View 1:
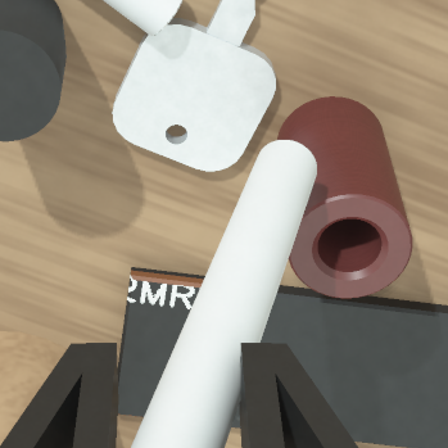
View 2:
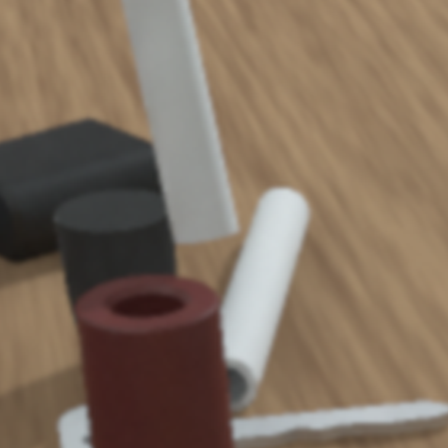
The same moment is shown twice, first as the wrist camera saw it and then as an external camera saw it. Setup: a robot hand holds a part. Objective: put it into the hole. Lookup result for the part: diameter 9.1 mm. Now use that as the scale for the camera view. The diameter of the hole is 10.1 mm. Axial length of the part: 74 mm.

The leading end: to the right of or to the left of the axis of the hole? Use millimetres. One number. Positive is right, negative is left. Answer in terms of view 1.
-7.5

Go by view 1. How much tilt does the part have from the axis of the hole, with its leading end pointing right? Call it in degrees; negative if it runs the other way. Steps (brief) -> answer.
Leading end at (286, 166)
50 mm back along its center line: (204, 380)
If it were straight, that would be at (313, 389)
The difference has a component of 106.2 px left
At about 8.93 px/mm, that's 106.2 / 8.93 = 11.9 mm
Its tail end leans asin(11.9 / 50) = 14° that way, so its leading end points right
Answer: 14

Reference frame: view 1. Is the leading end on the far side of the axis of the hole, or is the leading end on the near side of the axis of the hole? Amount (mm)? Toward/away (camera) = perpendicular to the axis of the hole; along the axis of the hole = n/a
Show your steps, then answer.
View 1: leading end at (286, 166), hole at (350, 249)
View 2: leading end at (206, 235), hole at (147, 300)
Let g be the gap along the axis, d the offset away from view 1's camera, and s the offset to the right in view 1
s ≈ -7.5 mm
In view 1 it looks -13.6 mm out along the axis: 0.56 g + 0.83 d + 0.03 s = -13.6
In view 2 it looks 8.3 mm out along the axis: 0.93 g - 0.23 d - 0.29 s = 8.3
Solving: g = 2.2 mm, d = -17.6 mm
Answer: 17.6 mm to the near side
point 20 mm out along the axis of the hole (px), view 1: (365, 327)
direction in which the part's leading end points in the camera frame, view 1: [0.26, -0.48, 0.84]
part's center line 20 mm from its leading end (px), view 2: (175, 96)
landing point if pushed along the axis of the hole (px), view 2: (208, 250)
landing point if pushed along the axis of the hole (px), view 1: (285, 159)

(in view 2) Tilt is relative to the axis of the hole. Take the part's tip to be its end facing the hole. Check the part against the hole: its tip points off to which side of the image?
Right

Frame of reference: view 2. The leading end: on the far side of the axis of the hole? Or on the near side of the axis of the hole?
far side

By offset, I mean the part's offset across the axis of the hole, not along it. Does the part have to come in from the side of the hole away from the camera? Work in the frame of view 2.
Yes

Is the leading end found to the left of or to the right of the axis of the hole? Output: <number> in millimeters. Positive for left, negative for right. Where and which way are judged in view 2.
-9.1
